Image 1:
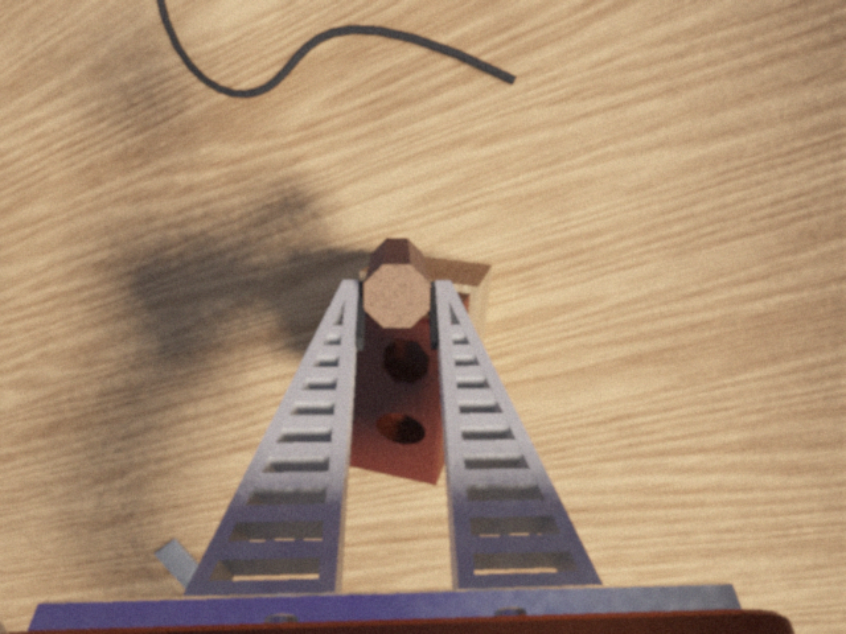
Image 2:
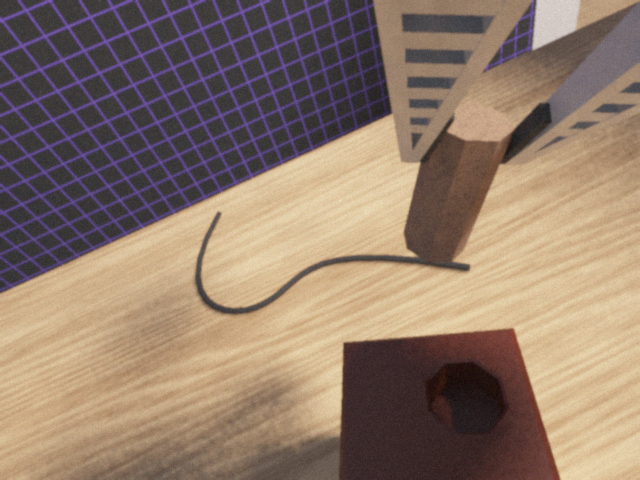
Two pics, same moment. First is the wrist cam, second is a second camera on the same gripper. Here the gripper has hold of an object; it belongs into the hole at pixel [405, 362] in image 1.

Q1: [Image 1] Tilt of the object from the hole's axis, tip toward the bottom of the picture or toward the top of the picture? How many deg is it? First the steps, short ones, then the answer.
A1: Tip at (397, 263)
30 mm back along its center line: (397, 287)
If it were straight, that would be at (365, 284)
The difference has a component of 1.5 px toward the bottom of the picture
At about 3.52 px/mm, that's 1.5 / 3.52 = 0.4 mm
Its back end leans asin(0.4 / 30) = 1° that way, so its tip points toward the top of the picture
So: 1° up
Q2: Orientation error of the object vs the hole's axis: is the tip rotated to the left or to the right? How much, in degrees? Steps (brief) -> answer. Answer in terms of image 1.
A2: Tip at (397, 263)
30 mm back along its center line: (397, 287)
If it were straight, that would be at (365, 284)
The difference has a component of 30.5 px to the right
At about 3.45 px/mm, that's 30.5 / 3.45 = 8.8 mm
Its back end leans asin(8.8 / 30) = 17° that way, so its tip points to the left
So: 17° left
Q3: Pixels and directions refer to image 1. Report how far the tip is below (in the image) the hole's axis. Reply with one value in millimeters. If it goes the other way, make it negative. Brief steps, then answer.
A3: Tip at (397, 263), hole at (405, 362)
Gap along the axis ≈ 13.0 mm
Pushed straight in, it lands at (407, 255)
Its miss has a component of 106.6 px toward the top of the picture
Scale that way ≈ 2.62 px/mm
Offset = 106.6 / 2.62 = 40.7 mm
So: -40.7
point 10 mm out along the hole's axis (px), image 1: (397, 372)
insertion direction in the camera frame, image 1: [0.25, -0.28, 0.93]
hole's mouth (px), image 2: (464, 394)
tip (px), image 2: (433, 240)
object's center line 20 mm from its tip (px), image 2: (450, 188)
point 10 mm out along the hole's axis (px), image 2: (463, 376)
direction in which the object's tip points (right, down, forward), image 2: [-0.02, 0.70, 0.72]
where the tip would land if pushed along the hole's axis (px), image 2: (436, 268)
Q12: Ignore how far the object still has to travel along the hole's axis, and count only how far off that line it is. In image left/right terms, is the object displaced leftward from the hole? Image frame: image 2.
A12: Yes
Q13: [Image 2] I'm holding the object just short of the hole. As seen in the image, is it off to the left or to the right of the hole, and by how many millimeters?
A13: To the left, 4.2 mm
